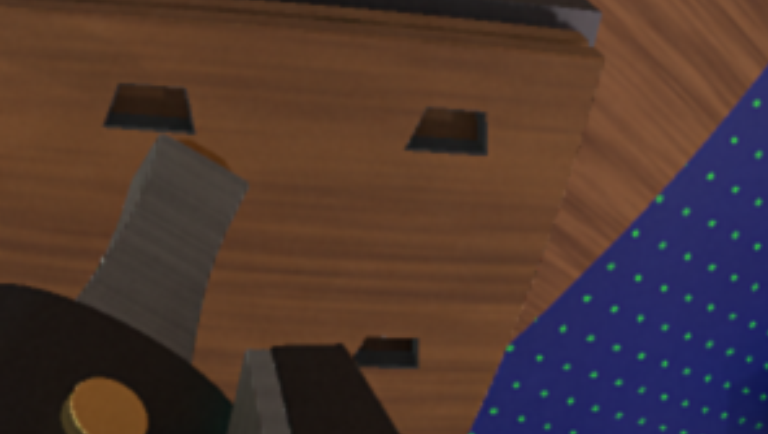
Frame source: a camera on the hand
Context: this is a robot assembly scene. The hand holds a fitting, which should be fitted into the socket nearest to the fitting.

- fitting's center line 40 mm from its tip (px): [103, 385]
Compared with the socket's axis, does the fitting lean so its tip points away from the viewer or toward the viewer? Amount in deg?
0°
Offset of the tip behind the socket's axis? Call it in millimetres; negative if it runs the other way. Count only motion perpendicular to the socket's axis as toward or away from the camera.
1
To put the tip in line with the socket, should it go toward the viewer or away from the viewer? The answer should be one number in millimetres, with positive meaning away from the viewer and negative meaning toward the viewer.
-1
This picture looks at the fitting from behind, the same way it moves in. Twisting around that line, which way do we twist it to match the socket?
Counterclockwise.
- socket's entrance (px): [150, 108]
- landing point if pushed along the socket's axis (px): [199, 114]
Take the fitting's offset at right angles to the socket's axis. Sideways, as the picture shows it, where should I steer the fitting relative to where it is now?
Further left
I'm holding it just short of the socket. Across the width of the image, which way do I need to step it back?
To the left.
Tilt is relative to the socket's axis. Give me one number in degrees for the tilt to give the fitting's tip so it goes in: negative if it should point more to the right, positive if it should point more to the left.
+12°
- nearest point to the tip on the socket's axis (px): [146, 152]
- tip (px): [199, 158]
